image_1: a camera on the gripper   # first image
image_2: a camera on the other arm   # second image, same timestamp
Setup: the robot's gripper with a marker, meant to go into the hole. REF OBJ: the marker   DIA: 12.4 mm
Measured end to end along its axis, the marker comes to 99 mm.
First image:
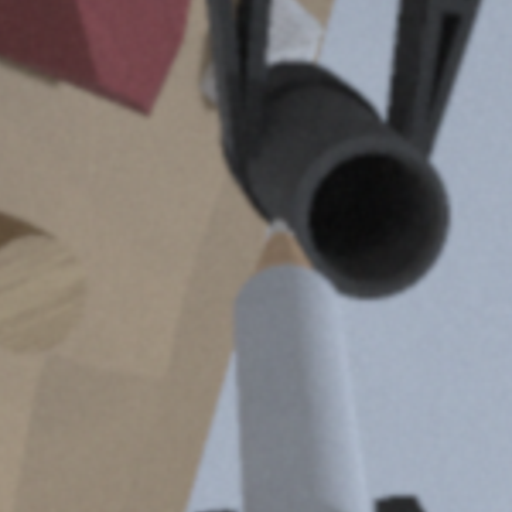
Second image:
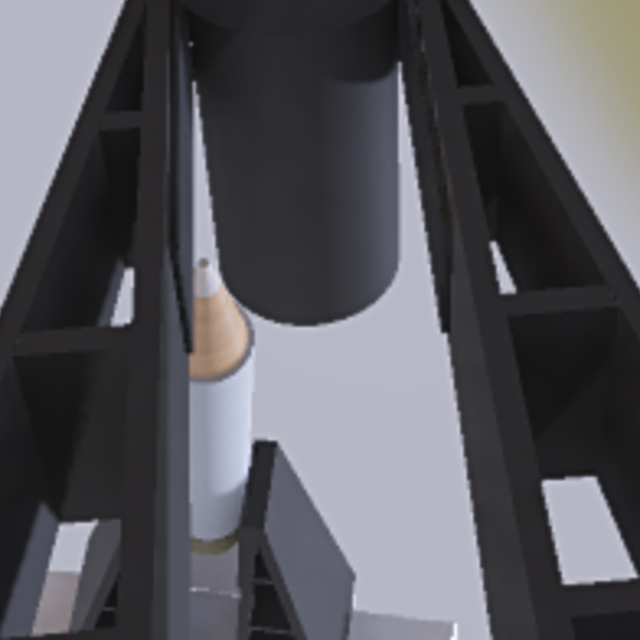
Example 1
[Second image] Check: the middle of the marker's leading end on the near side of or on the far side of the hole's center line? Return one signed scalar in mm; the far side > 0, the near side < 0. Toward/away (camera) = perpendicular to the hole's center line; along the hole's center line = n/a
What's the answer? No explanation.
1.7
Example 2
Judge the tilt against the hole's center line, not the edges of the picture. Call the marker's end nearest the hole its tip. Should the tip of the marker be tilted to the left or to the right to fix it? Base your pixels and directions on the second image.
The tip should be tilted to the left.
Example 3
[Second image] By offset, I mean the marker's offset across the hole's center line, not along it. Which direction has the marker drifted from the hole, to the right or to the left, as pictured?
It has drifted to the left.
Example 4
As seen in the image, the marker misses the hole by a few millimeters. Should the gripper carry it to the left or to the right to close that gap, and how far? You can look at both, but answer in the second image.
To the right, 12.0 mm
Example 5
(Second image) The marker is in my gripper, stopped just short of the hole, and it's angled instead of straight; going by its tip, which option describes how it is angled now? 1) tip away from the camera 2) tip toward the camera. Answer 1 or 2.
2
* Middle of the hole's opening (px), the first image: [371, 219]
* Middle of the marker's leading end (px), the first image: [278, 224]
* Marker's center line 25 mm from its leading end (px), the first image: [288, 329]
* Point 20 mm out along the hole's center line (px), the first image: [405, 256]
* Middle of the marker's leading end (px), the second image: [203, 263]
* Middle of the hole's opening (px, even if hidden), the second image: [309, 255]
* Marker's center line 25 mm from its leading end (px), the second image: [205, 348]
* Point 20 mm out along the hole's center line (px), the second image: [316, 364]
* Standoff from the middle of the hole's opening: 1.3 mm
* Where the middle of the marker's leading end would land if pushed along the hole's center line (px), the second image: [202, 255]
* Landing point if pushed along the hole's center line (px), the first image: [276, 222]
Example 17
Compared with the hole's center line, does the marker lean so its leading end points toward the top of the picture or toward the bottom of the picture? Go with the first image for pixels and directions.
Up
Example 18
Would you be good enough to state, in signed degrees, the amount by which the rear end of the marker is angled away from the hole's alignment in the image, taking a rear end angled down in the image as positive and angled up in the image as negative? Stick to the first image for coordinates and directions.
+15.3°
